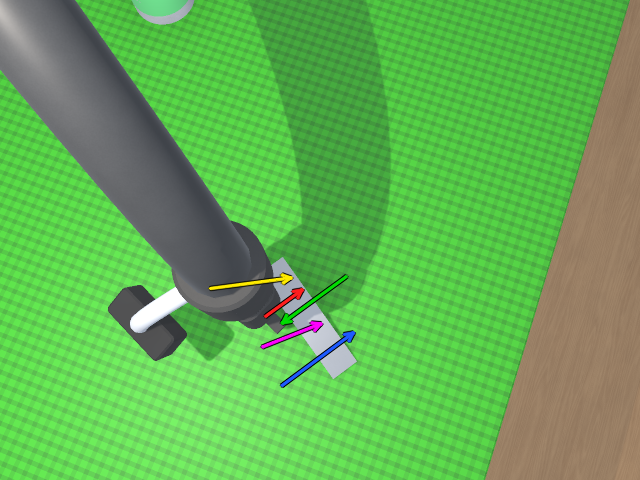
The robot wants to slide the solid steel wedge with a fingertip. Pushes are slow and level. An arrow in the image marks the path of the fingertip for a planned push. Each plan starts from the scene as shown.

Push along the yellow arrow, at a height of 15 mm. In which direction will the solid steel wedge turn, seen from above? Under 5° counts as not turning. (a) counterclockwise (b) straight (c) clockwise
c

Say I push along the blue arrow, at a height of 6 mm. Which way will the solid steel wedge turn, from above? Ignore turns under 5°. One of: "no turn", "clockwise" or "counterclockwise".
counterclockwise
